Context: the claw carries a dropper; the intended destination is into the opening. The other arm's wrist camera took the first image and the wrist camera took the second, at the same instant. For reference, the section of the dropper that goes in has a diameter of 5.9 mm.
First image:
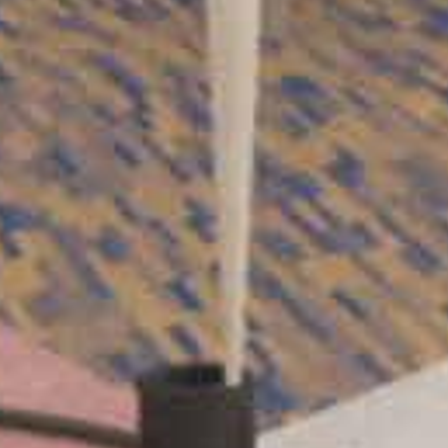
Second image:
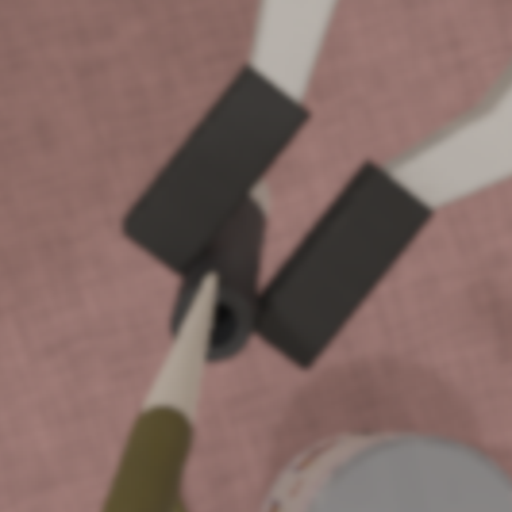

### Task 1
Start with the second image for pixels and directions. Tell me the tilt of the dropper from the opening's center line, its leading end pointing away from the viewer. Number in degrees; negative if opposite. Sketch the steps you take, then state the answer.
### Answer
If it were straight, the dropper would be seen about 19° from end-on
It's seen about 21° from end-on
Its back end leans 21 - 19 = 2° away from the viewer, so its leading end points toward the viewer
So: -2
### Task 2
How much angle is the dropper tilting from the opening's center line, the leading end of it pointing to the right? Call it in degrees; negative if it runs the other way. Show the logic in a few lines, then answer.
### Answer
Leading end at (212, 278)
50 mm back along its center line: (160, 441)
If it were straight, that would be at (178, 428)
The difference has a component of 15.2 px to the left
At about 9.75 px/mm, that's 15.2 / 9.75 = 1.6 mm
Its back end leans asin(1.6 / 50) = 2° that way, so its leading end points to the right
So: 2
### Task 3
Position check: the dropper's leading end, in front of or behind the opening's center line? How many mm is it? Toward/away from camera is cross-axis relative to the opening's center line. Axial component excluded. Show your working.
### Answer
The second image: leading end at (212, 278), opening at (211, 324)
The first image: leading end at (232, 383), opening at (196, 376)
Let g be the gap along the axis, d the offset away from the second image's camera, and s the offset to the right in the second image
s ≈ -1.2 mm
In the second image it looks -5.9 mm out along the axis: 0.34 g + 0.94 d + 0.01 s = -5.9
In the first image it looks -0.7 mm out along the axis: 0.96 g + 0.25 d - 0.09 s = -0.7
Solving: g = 0.9 mm, d = -6.6 mm
So: 6.6 mm in front
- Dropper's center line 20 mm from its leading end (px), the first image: (233, 163)
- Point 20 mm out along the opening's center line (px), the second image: (200, 379)
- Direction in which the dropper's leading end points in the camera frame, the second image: [0.02, -0.31, 0.95]
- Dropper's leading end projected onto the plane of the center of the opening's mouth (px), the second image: (212, 276)
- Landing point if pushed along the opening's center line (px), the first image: (233, 393)
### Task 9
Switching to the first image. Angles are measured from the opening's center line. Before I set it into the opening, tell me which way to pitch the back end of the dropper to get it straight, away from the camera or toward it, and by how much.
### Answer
Toward the camera by 3°
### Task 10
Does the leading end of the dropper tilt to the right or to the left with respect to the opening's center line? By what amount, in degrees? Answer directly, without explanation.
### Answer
1° left
